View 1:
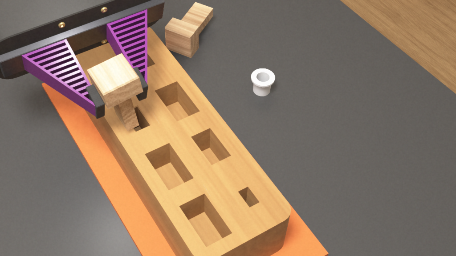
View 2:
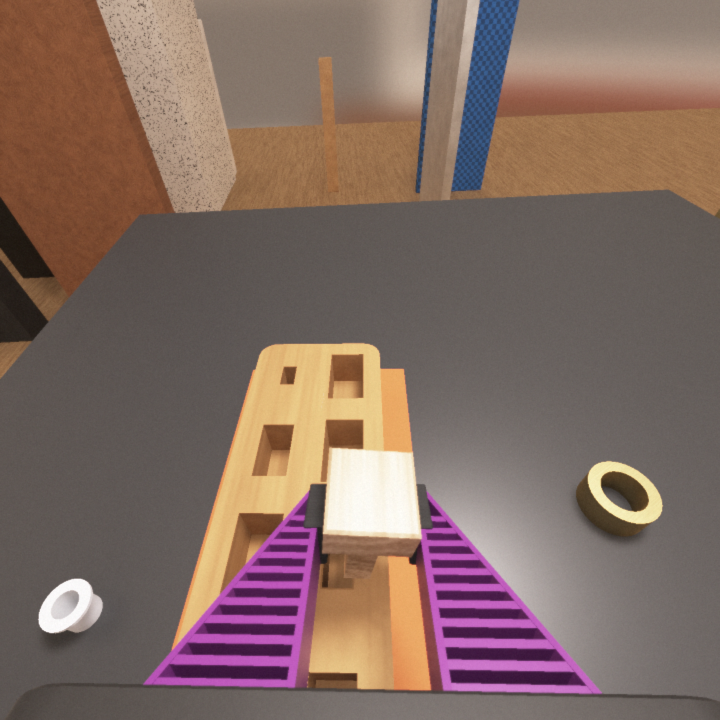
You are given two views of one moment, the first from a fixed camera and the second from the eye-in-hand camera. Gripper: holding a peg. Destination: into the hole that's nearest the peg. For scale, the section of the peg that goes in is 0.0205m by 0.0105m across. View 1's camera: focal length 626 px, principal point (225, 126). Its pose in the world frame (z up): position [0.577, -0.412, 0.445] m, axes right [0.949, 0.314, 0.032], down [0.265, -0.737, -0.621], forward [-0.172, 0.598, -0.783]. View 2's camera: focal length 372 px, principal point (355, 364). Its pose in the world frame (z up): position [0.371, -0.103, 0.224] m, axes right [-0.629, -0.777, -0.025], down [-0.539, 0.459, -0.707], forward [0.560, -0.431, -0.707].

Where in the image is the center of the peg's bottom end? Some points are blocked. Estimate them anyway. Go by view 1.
(127, 120)

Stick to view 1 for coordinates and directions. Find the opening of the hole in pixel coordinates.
(136, 118)

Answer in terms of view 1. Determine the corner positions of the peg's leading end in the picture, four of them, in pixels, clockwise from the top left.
(117, 114), (127, 109), (138, 125), (127, 130)

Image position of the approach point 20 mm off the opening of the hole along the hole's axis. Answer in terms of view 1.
(134, 102)

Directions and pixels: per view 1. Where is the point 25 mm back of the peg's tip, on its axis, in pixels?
(121, 100)

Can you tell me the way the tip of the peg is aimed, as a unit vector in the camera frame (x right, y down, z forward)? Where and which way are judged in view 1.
[0.06, 0.58, 0.82]

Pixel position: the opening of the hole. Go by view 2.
(338, 557)

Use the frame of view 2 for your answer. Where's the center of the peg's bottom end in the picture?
(356, 552)

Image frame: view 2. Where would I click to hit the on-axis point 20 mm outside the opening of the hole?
(335, 540)

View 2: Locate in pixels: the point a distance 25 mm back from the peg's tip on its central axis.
(362, 529)

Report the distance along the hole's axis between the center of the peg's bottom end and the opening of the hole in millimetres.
4.1 mm

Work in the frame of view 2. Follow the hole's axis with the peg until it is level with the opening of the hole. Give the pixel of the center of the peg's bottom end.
(357, 555)

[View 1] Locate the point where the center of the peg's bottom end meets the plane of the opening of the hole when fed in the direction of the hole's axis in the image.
(128, 123)

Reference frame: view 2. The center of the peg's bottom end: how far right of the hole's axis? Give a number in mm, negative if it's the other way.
8.1

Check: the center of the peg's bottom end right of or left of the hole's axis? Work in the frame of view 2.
right

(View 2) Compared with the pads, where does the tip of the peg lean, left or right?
left

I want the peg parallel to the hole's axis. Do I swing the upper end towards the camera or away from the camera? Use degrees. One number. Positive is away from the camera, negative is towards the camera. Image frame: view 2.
1

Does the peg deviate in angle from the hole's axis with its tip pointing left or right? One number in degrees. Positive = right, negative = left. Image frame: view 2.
-6

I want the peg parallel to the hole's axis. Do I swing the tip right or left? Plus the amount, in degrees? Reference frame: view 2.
6° right

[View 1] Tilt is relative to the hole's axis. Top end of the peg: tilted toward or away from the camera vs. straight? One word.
toward

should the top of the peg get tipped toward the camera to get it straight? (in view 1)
no
